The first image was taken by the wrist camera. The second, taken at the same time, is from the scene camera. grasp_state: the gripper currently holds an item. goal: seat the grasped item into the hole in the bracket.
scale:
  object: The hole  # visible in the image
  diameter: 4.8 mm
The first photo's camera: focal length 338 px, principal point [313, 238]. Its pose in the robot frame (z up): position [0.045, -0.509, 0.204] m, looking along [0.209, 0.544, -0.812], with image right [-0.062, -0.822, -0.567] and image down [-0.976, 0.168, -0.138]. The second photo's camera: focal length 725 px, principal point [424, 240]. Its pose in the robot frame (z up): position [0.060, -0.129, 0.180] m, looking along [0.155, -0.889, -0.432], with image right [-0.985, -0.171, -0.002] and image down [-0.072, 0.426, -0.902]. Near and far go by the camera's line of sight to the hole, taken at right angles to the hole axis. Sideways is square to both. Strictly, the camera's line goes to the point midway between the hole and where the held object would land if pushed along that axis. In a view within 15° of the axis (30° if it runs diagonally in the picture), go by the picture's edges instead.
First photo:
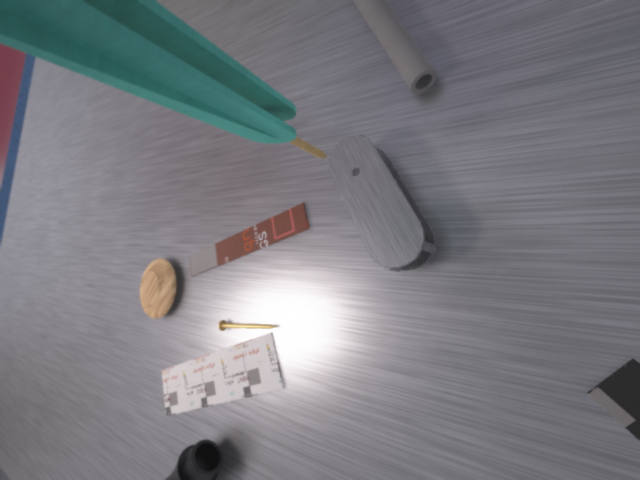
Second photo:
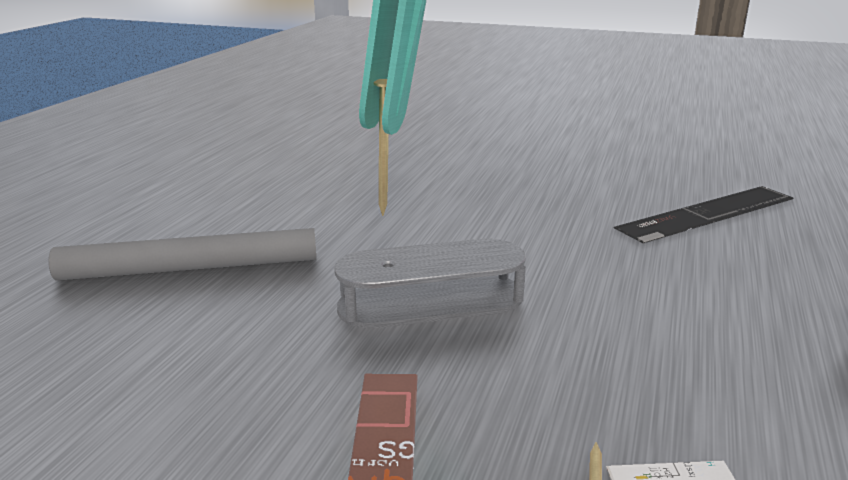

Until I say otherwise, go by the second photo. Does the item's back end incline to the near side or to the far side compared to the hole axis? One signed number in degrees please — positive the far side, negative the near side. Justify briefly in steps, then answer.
If it were straight, the item would be seen about 66° from end-on
It's seen about 65° from end-on
Its back end leans 66 - 65 = 1° to the near side, so its tip points to the far side
So: -1

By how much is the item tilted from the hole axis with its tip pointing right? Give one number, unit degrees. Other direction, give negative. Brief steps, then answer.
Tip at [382, 215]
50 mm back along its center line: [384, 106]
If it were straight, that would be at [379, 105]
The difference has a component of 4.4 px right
At about 2.41 px/mm, that's 4.4 / 2.41 = 1.8 mm
Its back end leans asin(1.8 / 50) = 2° that way, so its tip points left
So: -2

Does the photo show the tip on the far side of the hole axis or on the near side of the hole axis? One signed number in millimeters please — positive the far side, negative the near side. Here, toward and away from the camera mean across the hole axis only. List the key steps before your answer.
The second photo: tip at [382, 215], hole at [388, 264]
The first photo: tip at [326, 157], hole at [355, 171]
Let g be the gap along the axis, d the offset away from the second photo's camera, and s the offset to the right in the second photo
s ≈ -1.9 mm
In the second photo it looks 21.6 mm out along the axis: 0.89 g + 0.46 d = 21.6
In the first photo it looks 2.3 mm across the axis (down is positive): -0.84 d + 0.54 s = 2.3
Solving: g = 26.3 mm, d = -4.0 mm
So: -4.0
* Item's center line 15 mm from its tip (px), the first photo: [311, 149]
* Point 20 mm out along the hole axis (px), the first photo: [339, 160]
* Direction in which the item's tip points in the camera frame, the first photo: [0.57, 0.10, 0.82]
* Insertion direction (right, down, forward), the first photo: [0.57, 0.14, 0.81]
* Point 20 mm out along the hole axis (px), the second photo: [387, 225]
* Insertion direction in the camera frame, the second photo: [0.00, 0.90, 0.43]
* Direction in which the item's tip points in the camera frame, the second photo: [-0.04, 0.90, 0.44]
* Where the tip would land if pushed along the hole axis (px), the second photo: [384, 268]
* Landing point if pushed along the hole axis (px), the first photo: [349, 171]
